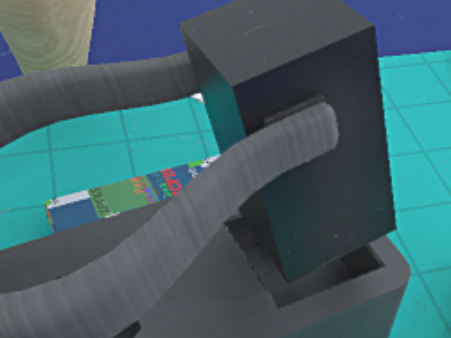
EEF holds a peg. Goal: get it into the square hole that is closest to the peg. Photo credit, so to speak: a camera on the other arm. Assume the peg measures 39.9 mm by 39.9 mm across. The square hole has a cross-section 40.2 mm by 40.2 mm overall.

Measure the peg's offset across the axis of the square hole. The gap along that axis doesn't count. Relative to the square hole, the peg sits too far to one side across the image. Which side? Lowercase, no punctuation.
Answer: right
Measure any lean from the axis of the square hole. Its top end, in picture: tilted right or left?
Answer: left
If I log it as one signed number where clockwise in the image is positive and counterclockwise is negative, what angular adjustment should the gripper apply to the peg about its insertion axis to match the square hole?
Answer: -3°
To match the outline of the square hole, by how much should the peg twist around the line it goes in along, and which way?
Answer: Anticlockwise, 3°.
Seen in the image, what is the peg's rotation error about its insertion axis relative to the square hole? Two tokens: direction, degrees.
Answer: clockwise 3
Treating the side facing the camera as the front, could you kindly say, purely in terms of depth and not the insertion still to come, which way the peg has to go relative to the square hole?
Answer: Toward the front
